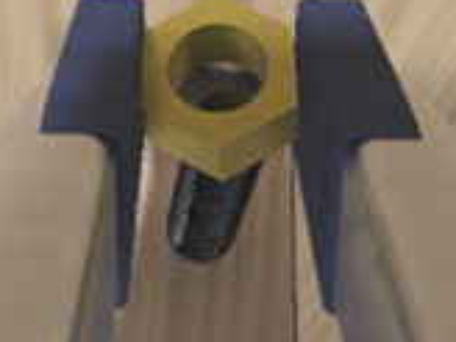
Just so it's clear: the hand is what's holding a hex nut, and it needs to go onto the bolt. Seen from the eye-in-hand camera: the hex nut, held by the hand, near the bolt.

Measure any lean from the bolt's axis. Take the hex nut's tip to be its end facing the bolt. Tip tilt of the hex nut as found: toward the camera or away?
As found, the tip is tilted 9.7° away from the camera.

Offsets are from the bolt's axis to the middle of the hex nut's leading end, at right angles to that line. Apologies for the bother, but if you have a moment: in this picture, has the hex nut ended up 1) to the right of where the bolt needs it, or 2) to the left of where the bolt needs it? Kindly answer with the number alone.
2

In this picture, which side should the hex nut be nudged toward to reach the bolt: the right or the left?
It should be nudged toward the right.

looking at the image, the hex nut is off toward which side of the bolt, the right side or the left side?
the left side

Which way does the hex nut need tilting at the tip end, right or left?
Left
